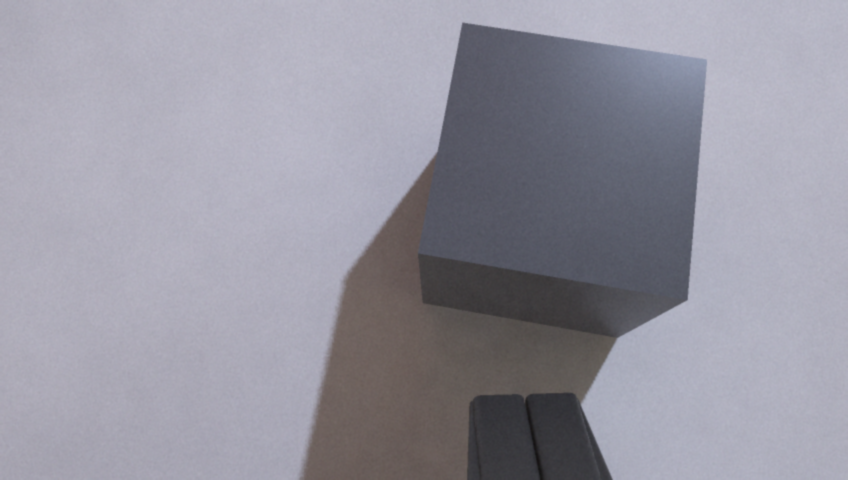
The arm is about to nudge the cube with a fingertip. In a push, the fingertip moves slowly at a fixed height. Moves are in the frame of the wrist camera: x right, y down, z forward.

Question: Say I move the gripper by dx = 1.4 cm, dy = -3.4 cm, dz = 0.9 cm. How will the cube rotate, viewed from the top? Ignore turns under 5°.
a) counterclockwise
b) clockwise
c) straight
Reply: a

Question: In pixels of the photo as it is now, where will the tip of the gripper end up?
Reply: (584, 251)

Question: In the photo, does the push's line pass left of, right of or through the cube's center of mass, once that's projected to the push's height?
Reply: Right of it

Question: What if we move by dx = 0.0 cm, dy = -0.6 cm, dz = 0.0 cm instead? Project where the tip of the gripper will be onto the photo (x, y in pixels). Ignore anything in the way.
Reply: (522, 396)

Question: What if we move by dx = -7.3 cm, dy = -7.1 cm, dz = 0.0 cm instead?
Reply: (143, 58)
